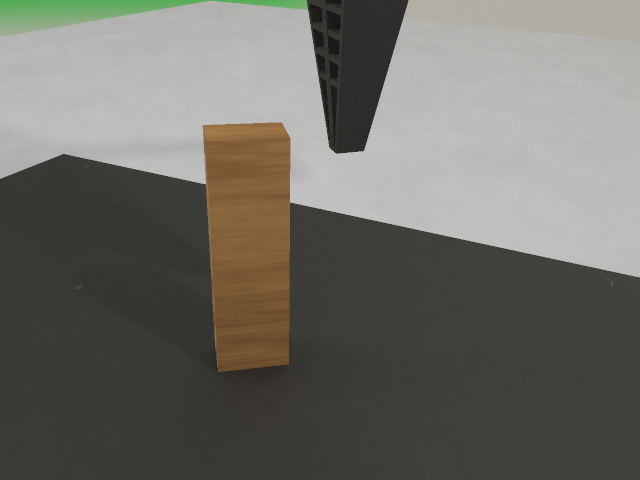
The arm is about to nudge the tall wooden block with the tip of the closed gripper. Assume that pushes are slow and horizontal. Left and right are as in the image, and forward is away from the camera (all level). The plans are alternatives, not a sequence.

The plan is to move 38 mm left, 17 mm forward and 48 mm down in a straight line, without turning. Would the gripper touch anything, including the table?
Yes

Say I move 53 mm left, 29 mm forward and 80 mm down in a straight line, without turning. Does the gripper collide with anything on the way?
Yes

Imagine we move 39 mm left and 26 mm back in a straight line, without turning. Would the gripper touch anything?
Yes
